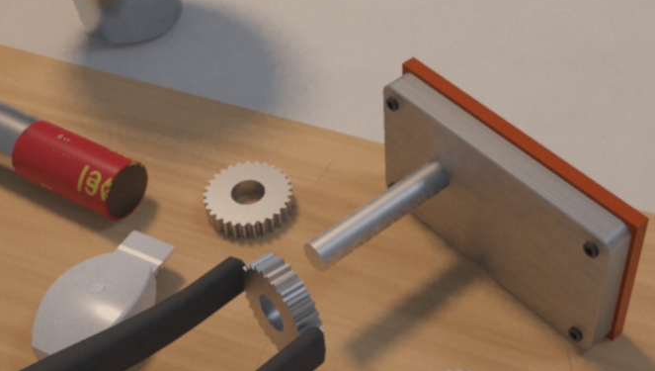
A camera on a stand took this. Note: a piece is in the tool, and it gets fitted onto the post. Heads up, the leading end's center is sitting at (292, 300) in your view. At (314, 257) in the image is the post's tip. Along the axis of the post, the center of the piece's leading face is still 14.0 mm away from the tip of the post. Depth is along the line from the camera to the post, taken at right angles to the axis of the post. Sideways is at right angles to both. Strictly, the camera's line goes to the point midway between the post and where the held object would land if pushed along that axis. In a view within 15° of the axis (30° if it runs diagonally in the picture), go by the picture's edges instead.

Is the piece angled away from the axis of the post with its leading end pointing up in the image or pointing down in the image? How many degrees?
4° down
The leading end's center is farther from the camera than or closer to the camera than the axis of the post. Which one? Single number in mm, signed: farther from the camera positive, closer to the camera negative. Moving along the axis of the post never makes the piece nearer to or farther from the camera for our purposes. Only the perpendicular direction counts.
-4.4
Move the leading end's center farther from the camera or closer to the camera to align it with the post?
farther
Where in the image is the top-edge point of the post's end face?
(304, 243)
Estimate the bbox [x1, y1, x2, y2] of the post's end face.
[303, 243, 324, 272]
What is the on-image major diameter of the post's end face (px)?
34
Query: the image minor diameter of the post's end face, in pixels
12
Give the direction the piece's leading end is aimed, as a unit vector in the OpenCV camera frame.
[0.76, -0.41, 0.50]
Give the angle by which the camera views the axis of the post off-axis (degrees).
69
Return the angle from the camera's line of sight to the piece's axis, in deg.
70
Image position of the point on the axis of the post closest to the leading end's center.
(275, 284)
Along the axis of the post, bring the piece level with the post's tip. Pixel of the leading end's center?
(331, 273)
